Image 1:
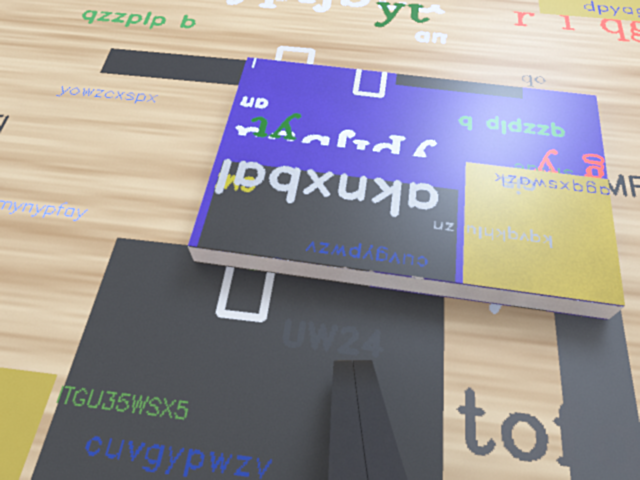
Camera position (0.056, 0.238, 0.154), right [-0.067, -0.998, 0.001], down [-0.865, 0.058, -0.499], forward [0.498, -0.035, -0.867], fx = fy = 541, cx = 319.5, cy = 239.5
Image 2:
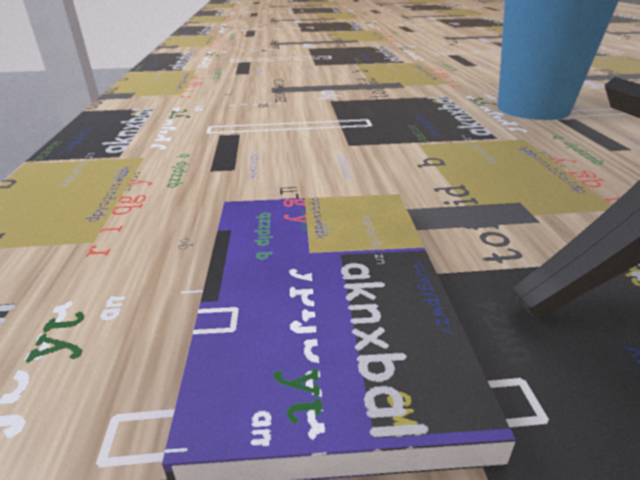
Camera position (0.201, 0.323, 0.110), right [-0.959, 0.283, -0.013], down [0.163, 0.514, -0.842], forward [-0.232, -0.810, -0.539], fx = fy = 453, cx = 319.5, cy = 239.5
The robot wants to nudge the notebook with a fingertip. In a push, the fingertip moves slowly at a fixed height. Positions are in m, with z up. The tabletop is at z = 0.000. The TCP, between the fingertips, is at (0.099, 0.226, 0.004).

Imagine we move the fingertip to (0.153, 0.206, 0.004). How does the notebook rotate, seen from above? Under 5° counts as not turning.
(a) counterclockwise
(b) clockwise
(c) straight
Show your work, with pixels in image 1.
The push goes from (352, 369) to (397, 207).
In image 1, it goes mostly up.
The center of mass is at (407, 173).
The push's line passes through the center of mass.
Pushing up, through the center of mass, slides it with almost no turn.
Answer: c
